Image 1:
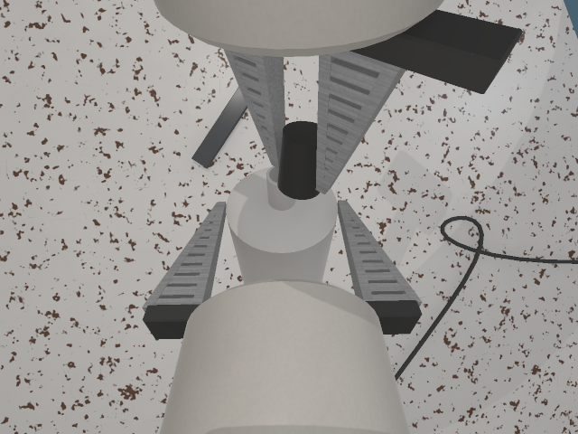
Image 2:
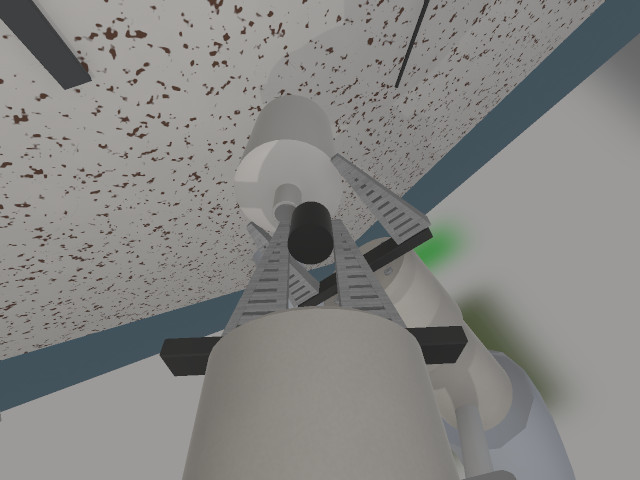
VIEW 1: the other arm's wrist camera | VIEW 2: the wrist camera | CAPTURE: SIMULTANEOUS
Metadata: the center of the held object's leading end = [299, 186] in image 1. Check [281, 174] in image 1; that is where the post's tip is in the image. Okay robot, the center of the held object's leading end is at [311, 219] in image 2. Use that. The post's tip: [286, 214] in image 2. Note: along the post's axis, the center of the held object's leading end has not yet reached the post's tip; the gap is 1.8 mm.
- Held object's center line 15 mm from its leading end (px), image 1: [304, 155]
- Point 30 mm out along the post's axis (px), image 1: [280, 115]
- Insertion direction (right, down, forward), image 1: [-0.01, 0.62, 0.78]
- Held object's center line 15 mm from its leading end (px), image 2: [310, 233]
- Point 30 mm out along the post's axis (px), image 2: [282, 255]
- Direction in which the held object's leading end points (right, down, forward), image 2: [-0.01, -0.45, 0.89]
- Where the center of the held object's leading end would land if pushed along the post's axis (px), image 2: [311, 217]
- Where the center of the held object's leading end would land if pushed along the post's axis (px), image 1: [299, 188]
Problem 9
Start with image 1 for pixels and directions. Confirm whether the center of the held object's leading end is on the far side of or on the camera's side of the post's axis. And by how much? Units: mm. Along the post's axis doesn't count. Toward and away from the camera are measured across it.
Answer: 9 mm to the camera's side
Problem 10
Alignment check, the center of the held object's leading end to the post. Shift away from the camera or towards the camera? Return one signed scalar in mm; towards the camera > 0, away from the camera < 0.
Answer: -9
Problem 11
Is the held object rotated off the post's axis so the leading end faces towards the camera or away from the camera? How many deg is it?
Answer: 9° towards
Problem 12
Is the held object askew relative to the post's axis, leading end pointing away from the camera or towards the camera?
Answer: Towards
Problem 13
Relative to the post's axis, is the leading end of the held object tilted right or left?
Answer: Left
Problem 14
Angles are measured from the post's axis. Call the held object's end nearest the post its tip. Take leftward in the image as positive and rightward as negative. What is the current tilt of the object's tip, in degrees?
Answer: 5°
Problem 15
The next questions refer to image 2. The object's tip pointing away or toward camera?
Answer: away
